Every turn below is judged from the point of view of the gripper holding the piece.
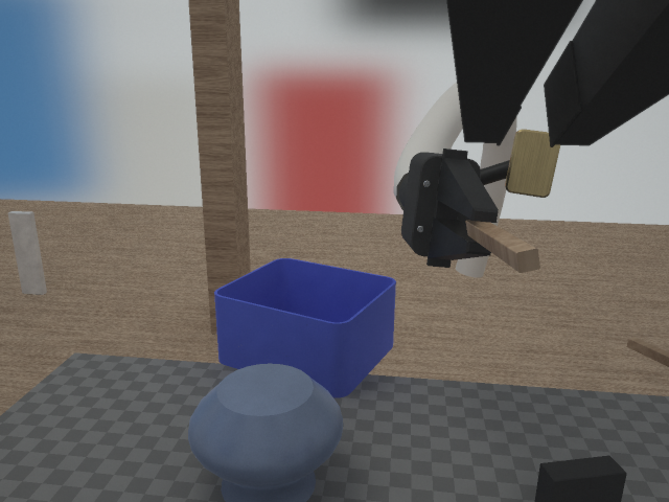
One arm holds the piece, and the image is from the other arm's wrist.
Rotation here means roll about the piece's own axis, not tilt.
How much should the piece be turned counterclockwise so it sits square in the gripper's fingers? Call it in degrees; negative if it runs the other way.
18
